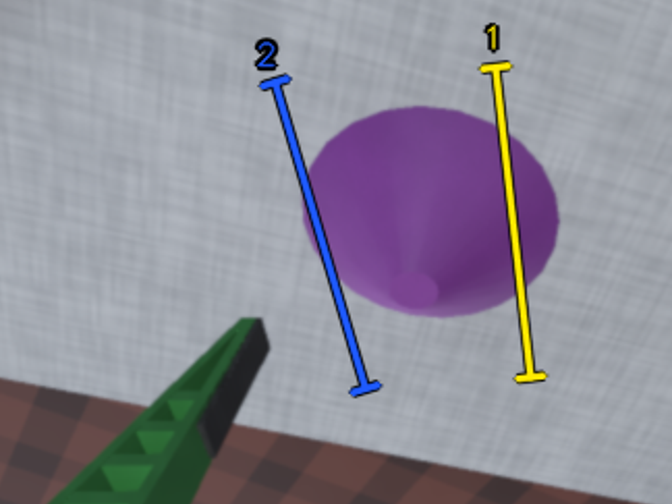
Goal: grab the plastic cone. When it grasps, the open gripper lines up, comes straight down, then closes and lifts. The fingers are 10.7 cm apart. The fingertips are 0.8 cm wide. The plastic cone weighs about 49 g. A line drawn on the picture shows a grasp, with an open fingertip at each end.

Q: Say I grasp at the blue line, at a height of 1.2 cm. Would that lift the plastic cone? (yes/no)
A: no
